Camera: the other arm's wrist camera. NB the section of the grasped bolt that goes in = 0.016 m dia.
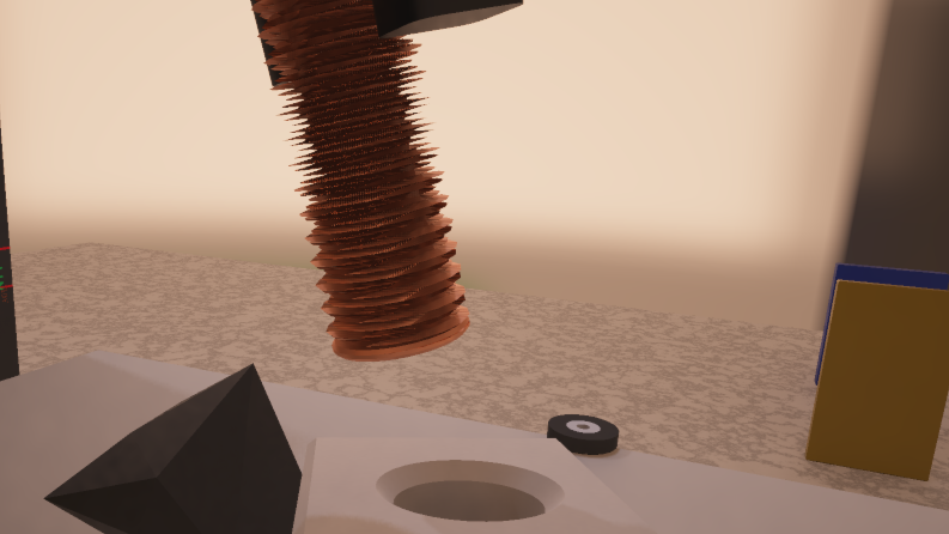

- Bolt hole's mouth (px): [469, 487]
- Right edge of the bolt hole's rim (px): [545, 489]
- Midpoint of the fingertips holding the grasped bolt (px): [370, 54]
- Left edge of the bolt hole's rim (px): [393, 484]
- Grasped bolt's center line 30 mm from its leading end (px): [343, 55]
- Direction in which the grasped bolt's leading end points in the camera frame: [0.20, 0.95, 0.25]
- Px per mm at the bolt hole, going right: 9.0
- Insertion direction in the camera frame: [-0.02, 0.99, 0.10]
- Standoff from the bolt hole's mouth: 17 mm
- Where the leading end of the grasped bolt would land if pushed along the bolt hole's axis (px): [398, 484]
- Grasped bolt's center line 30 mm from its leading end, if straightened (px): [407, 57]
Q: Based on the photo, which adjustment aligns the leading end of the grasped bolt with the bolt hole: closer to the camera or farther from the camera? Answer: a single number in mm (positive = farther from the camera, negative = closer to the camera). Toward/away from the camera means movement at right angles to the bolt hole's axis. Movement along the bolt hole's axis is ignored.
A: 0
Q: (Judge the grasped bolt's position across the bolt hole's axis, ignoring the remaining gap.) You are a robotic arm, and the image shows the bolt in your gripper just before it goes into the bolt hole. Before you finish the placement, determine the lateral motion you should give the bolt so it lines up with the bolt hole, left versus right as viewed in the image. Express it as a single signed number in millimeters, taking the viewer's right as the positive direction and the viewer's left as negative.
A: +8 mm
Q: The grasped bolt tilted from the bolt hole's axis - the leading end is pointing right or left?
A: Right
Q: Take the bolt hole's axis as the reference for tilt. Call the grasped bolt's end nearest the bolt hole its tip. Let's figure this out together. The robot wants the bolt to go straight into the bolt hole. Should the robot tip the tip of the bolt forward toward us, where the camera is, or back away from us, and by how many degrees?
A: Forward toward us, 10 degrees.
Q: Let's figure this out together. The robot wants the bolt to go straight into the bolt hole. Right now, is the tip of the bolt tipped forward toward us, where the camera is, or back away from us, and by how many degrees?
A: Back away from us, 10 degrees.
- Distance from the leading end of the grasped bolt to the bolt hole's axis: 8 mm
